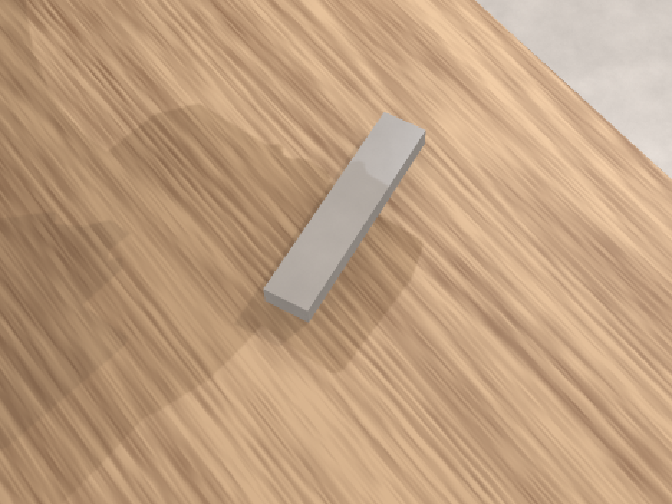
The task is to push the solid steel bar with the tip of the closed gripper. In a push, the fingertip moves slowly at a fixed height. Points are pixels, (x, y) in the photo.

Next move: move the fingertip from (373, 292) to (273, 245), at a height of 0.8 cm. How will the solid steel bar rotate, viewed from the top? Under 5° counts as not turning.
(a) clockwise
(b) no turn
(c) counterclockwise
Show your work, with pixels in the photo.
In the photo, it goes mostly left.
The center of mass is at (348, 212).
The push's line passes below the center of mass.
Pushing left, below the center of mass, turns it clockwise.
Answer: a
